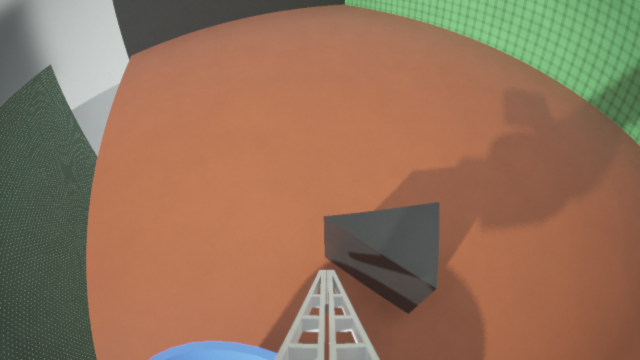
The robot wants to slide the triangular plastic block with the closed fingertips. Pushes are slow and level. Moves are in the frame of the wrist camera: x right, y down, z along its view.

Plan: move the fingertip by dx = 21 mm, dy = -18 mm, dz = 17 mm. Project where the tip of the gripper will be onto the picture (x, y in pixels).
(367, 228)

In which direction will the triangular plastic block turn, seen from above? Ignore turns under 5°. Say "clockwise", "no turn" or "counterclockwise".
clockwise

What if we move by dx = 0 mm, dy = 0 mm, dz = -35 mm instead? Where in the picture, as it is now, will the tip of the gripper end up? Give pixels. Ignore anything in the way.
(329, 312)

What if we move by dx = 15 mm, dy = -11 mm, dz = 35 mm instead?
(350, 234)

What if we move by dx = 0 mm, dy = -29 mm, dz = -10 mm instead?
(327, 214)
